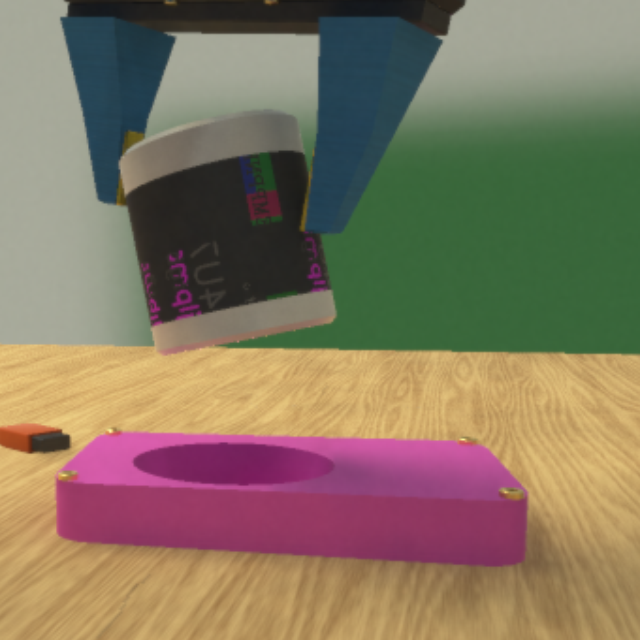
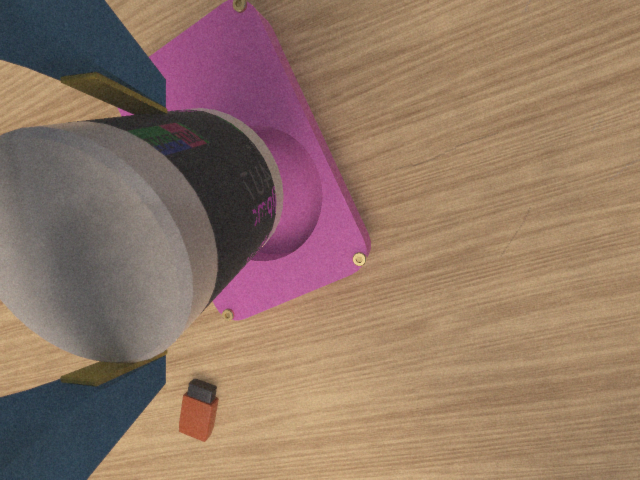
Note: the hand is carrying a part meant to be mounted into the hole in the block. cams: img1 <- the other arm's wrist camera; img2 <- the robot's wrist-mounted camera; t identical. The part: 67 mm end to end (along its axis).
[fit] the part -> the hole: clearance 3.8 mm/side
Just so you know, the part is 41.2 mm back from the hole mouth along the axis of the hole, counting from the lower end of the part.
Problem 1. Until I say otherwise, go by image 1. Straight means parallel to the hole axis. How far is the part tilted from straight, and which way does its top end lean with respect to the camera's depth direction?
5.3 degrees, top end away from the camera

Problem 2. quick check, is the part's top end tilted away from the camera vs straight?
yes

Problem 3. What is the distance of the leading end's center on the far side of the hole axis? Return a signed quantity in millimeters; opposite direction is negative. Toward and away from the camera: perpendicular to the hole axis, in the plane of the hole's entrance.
-2

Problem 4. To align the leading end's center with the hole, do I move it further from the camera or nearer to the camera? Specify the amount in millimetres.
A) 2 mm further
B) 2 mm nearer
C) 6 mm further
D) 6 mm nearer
A

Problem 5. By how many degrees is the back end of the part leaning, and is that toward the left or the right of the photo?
11.2°, toward the left.

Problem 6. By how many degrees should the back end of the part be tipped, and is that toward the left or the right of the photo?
11.2°, toward the right.

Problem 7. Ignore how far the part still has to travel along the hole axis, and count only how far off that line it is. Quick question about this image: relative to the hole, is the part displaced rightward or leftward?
It's displaced rightward.
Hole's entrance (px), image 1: (231, 461)
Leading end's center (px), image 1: (245, 339)
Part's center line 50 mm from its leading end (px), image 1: (215, 189)
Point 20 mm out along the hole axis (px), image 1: (231, 402)
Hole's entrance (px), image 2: (256, 195)
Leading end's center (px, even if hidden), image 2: (212, 188)
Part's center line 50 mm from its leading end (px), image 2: (121, 235)
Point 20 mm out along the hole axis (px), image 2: (238, 197)
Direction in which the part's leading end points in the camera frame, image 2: [0.22, -0.37, 0.90]
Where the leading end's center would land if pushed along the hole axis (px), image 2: (255, 185)
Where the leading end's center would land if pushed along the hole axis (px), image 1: (244, 463)

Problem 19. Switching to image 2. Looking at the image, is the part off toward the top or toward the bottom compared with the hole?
It's off toward the top of the image.
